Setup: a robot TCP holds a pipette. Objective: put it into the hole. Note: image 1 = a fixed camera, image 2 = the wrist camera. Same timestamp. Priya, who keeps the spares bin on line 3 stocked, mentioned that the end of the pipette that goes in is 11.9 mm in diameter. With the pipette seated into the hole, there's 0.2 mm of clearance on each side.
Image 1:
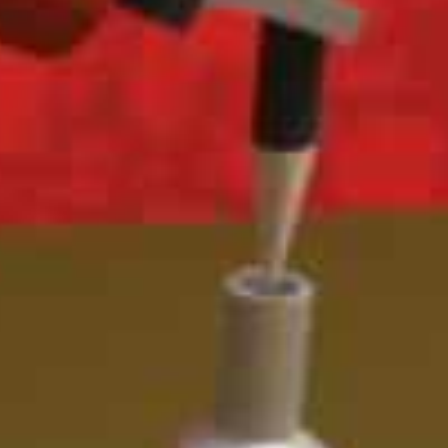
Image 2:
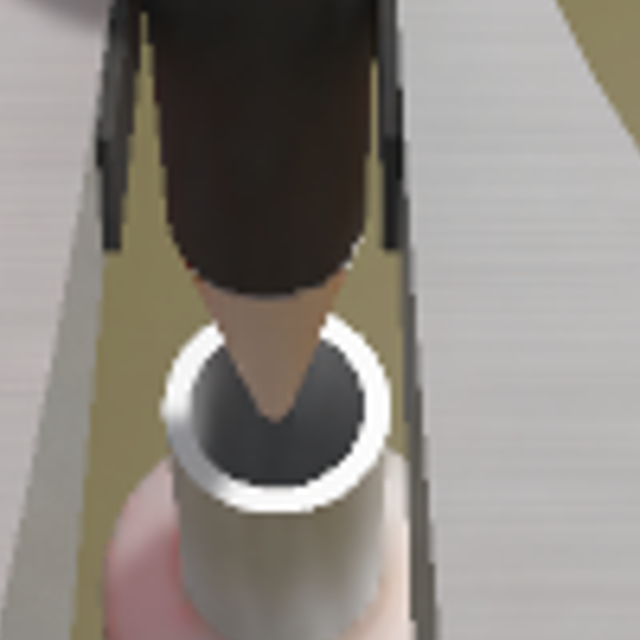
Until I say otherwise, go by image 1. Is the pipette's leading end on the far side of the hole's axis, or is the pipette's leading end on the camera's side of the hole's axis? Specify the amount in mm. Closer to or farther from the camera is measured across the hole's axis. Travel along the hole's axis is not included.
far side, 0.2 mm
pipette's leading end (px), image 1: [269, 284]
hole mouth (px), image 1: [268, 285]
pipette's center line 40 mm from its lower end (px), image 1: [289, 74]
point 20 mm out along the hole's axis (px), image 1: [278, 182]
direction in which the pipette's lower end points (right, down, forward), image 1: [-0.06, 0.95, 0.32]
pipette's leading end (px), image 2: [274, 402]
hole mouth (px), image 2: [276, 405]
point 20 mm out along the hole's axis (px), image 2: [273, 272]
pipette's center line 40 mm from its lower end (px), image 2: [263, 102]
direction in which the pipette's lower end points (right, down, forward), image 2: [0.00, 0.58, 0.82]
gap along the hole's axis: 0.2 mm
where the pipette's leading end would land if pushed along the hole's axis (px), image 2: [274, 403]
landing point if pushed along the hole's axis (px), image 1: [268, 285]
